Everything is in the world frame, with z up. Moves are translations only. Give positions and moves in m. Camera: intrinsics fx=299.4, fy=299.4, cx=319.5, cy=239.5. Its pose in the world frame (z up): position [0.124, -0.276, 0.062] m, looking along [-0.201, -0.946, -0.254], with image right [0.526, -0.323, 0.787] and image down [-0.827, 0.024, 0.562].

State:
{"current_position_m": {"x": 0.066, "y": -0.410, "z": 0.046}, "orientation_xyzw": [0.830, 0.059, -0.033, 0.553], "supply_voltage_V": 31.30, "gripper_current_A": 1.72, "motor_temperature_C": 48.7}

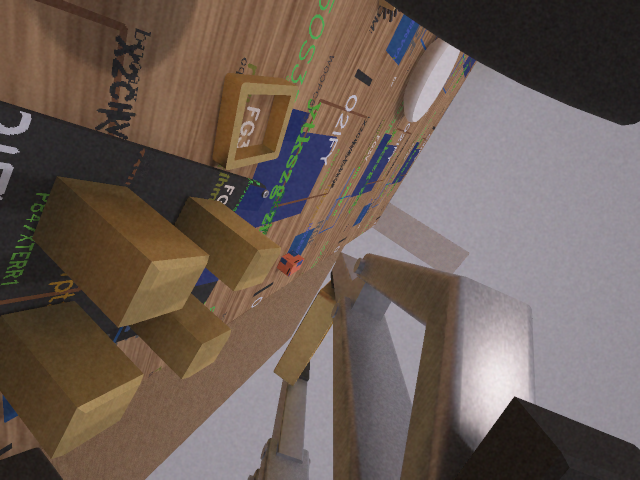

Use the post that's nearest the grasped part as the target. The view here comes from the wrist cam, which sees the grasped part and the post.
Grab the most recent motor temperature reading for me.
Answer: 48.7 C
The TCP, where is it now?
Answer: {"x": 0.066, "y": -0.410, "z": 0.046}
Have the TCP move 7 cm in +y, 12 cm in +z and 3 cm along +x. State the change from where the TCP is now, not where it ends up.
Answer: {"x": 0.030, "y": 0.070, "z": 0.120}
